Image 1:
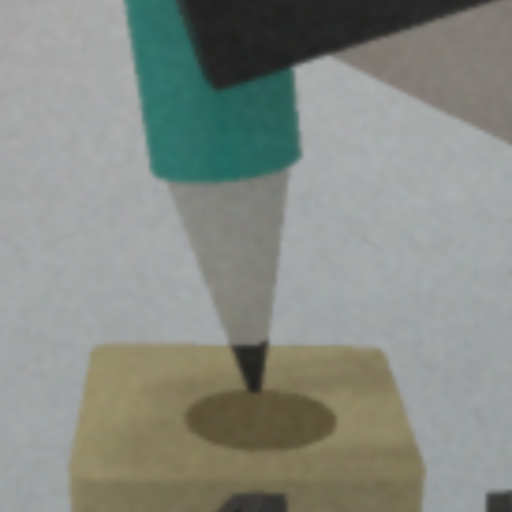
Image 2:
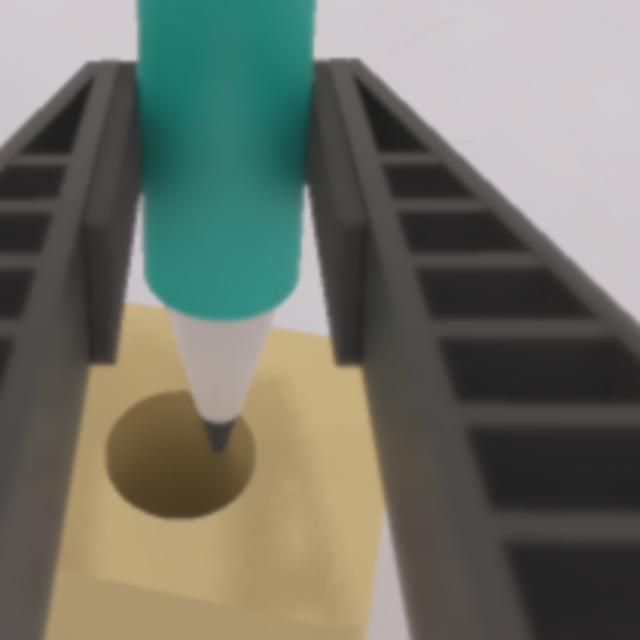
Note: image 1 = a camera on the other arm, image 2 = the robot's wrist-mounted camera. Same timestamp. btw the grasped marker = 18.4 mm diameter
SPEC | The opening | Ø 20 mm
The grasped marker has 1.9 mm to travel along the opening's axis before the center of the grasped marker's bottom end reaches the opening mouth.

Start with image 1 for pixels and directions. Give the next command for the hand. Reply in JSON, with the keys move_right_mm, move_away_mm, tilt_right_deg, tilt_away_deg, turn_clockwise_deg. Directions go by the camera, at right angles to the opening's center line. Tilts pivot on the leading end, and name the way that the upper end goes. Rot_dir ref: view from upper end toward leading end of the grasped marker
{"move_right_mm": 0.8, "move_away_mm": -4.9, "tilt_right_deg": 7, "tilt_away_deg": 1, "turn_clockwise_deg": 0}
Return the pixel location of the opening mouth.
(261, 418)
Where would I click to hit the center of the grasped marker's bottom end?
(255, 390)
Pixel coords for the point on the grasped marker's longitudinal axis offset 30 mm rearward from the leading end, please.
(226, 165)
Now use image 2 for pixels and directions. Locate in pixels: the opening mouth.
(180, 452)
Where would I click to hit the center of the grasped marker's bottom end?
(218, 447)
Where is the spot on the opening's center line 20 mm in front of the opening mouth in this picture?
(177, 356)
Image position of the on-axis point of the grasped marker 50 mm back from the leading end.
(223, 129)
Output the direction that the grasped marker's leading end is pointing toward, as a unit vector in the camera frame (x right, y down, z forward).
[0.01, 0.83, 0.56]
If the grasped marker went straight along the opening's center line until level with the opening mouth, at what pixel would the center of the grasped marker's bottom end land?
(218, 455)
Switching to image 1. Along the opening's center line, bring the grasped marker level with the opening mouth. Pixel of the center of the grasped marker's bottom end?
(254, 403)
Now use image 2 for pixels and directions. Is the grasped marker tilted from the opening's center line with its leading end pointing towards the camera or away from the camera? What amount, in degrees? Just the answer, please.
Towards, 8°
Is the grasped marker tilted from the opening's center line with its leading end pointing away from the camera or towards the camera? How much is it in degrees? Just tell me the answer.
Towards, 8°
